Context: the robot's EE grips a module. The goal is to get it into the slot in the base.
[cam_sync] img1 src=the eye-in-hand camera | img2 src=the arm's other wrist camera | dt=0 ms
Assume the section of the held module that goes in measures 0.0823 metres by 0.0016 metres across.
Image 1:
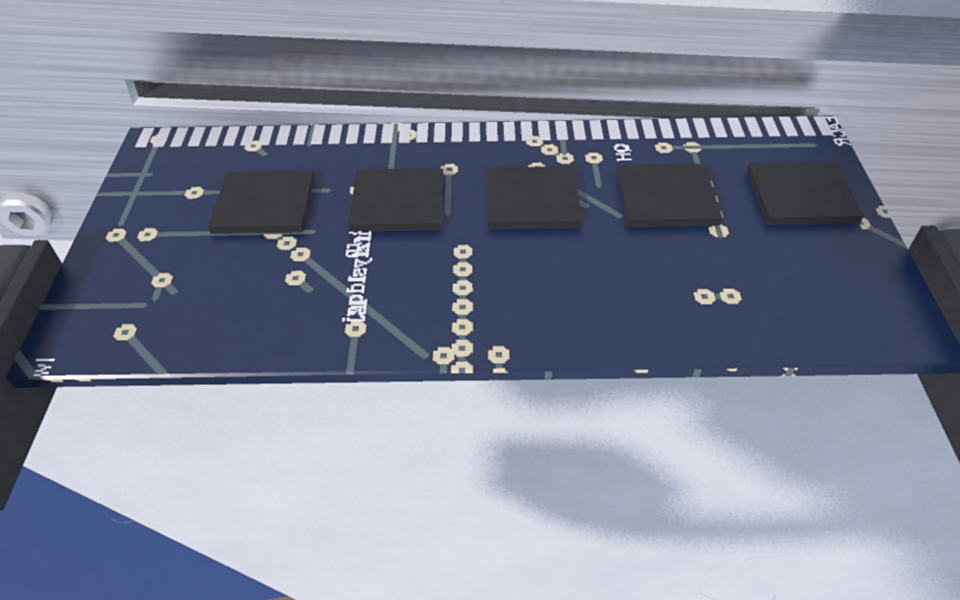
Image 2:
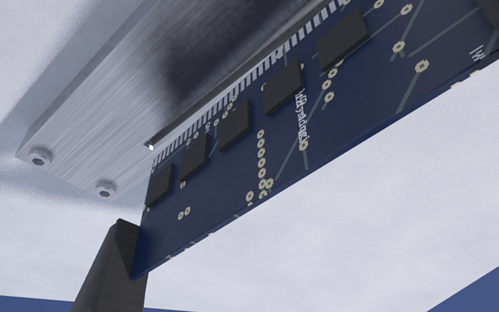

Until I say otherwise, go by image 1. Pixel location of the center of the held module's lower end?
[481, 126]
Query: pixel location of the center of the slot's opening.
[483, 106]
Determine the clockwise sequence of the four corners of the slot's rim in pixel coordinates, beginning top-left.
[143, 85], [811, 111], [804, 126], [148, 101]
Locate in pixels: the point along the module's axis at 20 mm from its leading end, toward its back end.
[483, 244]
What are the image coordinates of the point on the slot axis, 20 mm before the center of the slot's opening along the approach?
[485, 218]
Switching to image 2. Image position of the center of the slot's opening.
[253, 63]
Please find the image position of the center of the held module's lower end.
[254, 73]
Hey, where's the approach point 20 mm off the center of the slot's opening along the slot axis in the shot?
[255, 121]
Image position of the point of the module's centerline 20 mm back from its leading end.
[256, 135]
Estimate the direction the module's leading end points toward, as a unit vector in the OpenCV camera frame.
[-0.01, -0.75, 0.66]
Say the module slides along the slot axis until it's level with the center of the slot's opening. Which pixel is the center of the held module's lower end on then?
[254, 63]
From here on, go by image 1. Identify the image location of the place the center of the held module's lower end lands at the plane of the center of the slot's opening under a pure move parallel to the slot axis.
[481, 106]
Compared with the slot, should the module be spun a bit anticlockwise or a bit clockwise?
clockwise
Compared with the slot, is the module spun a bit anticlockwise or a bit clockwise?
anticlockwise
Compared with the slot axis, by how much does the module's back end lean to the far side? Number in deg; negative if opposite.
0.0
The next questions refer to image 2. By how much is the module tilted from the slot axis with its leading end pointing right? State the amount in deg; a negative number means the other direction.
0.0
